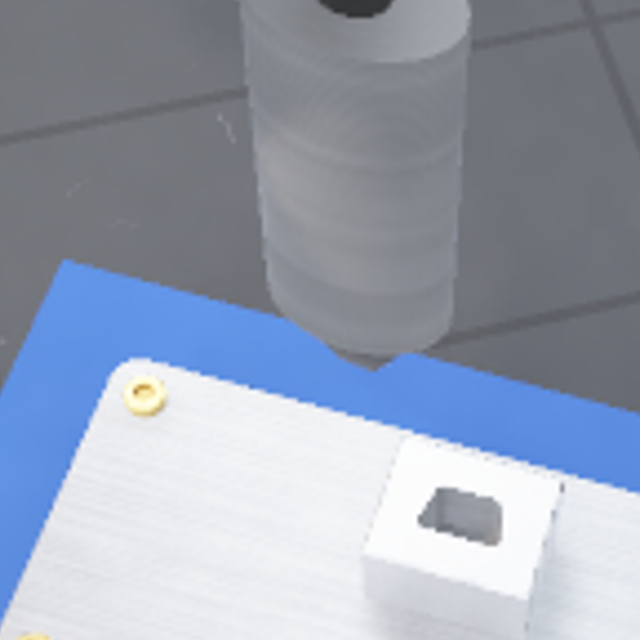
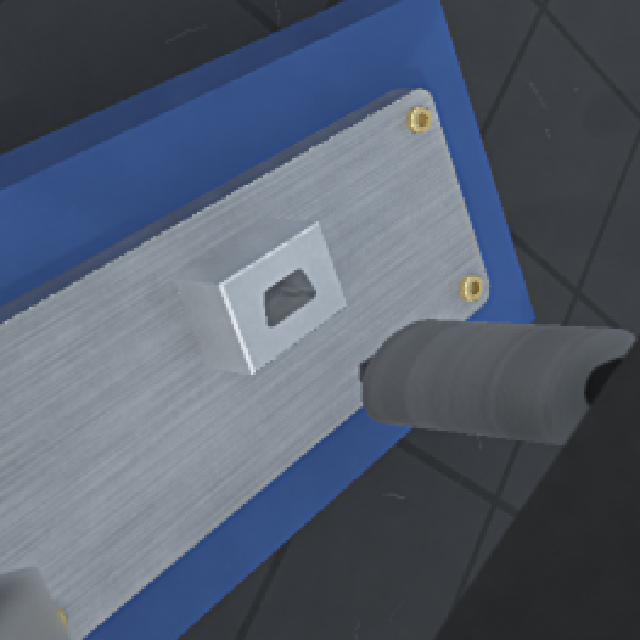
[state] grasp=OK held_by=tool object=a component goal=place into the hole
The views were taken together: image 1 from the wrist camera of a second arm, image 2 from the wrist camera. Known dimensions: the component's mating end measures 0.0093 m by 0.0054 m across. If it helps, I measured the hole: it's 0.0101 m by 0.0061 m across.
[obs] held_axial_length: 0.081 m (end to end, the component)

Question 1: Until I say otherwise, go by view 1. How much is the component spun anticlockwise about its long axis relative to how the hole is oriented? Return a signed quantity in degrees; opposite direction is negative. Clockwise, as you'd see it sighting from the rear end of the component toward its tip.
-7
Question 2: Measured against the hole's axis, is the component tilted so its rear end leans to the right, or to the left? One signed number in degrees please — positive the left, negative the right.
-1
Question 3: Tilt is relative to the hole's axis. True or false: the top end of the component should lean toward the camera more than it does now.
True
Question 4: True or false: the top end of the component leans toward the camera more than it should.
False
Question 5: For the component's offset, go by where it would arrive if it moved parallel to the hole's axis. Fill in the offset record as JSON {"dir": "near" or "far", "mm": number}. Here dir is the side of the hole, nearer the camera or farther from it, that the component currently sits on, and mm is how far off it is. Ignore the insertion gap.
{"dir": "far", "mm": 1.0}
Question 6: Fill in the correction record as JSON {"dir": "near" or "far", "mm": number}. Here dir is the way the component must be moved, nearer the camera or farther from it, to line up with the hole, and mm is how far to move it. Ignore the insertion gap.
{"dir": "near", "mm": 1.0}
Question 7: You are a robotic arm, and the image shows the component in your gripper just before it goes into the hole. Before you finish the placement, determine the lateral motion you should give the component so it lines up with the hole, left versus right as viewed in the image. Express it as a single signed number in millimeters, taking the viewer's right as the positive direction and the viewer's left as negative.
+10.8 mm
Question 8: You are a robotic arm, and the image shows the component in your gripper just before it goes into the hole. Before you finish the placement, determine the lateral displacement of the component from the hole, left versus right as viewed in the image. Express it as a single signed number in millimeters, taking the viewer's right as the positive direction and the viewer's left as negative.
-10.8 mm
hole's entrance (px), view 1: (464, 514)
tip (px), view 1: (361, 356)
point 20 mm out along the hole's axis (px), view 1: (469, 419)
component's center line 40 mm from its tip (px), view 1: (353, 16)
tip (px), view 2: (368, 366)
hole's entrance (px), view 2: (288, 296)
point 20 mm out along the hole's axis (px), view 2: (372, 306)
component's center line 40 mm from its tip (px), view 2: (586, 385)
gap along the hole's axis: 29.6 mm
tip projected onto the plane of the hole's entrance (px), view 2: (238, 345)
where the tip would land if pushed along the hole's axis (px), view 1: (370, 506)
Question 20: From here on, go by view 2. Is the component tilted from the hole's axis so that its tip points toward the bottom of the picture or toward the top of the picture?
down
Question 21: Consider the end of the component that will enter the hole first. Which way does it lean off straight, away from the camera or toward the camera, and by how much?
Away from the camera, 2°
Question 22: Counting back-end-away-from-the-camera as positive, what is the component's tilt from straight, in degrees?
-2 degrees
